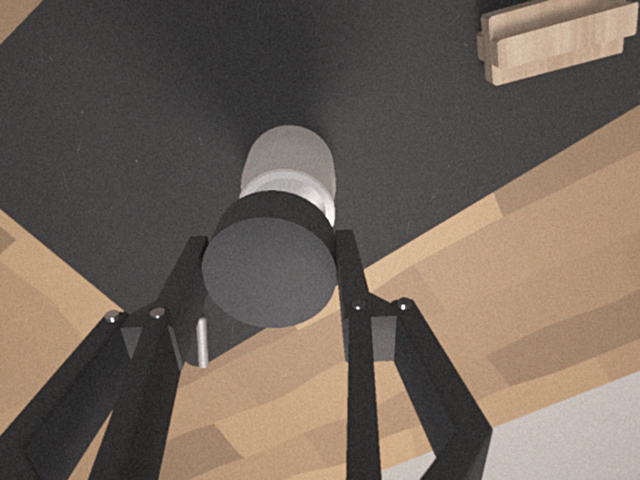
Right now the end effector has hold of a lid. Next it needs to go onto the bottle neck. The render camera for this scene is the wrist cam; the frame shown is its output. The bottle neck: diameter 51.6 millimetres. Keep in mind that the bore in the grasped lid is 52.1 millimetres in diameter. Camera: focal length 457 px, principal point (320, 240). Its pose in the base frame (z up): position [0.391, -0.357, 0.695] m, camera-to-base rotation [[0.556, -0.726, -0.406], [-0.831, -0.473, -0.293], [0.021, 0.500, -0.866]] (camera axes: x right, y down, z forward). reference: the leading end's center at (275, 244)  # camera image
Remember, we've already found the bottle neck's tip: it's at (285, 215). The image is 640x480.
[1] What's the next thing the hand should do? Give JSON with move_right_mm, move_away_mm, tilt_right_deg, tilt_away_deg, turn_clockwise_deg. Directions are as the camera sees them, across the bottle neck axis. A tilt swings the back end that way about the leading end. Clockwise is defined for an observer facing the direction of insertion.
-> {"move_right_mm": 3.3, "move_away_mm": 1.2, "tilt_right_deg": 2, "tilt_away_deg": -1, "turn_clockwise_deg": 0}

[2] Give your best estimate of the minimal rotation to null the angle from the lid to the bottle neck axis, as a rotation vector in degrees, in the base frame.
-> [2, 2, 0]

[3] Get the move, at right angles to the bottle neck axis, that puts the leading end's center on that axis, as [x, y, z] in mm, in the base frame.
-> [0.4, -3.5, 0.0]

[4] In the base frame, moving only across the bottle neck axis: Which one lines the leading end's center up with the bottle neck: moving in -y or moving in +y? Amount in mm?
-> -y, 3.5 mm
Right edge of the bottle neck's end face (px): (332, 221)
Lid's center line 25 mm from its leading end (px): (269, 276)
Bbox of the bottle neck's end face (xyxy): [238, 171, 332, 255]
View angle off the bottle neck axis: 27°
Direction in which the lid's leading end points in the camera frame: [0.02, -0.51, 0.86]
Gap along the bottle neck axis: 32.8 mm
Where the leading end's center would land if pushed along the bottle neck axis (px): (279, 213)
